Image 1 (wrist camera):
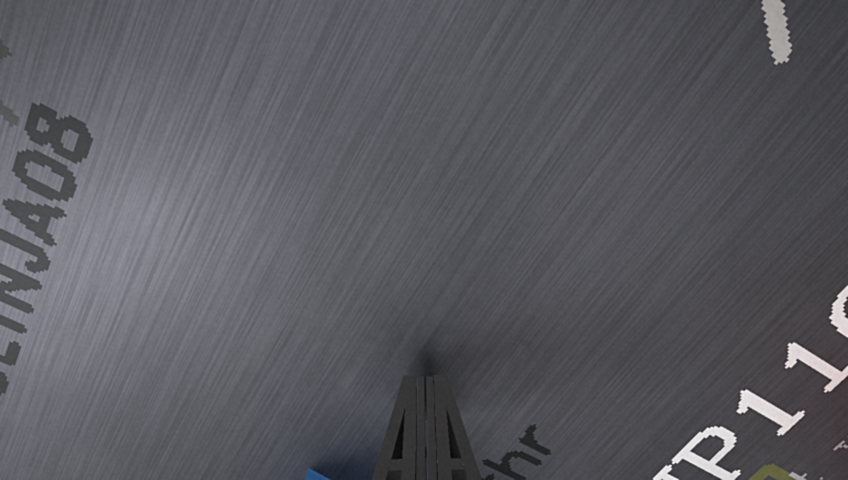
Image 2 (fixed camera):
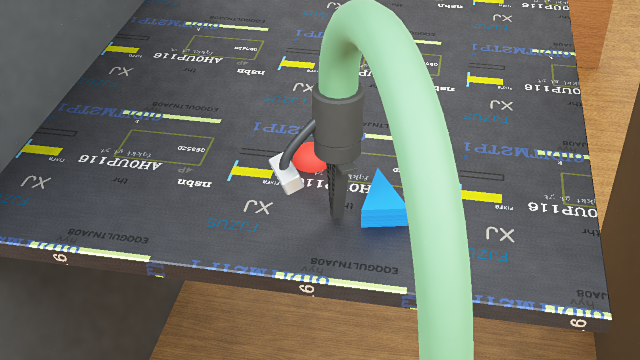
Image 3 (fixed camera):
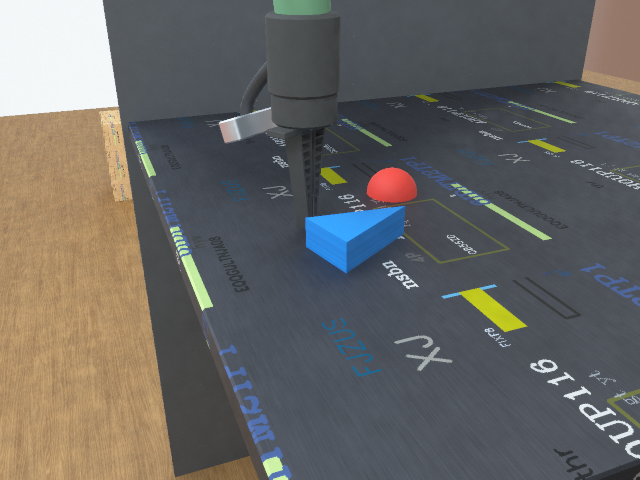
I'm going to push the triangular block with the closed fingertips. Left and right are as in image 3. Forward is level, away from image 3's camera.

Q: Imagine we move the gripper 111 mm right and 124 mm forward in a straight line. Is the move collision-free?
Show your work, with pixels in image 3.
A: Path of the gripper's tip: (306, 226) to (398, 184)
Height above the table: 5 mm to 5 mm
After 112 mm, a finger hits the dome at (379, 196).
Answer: No
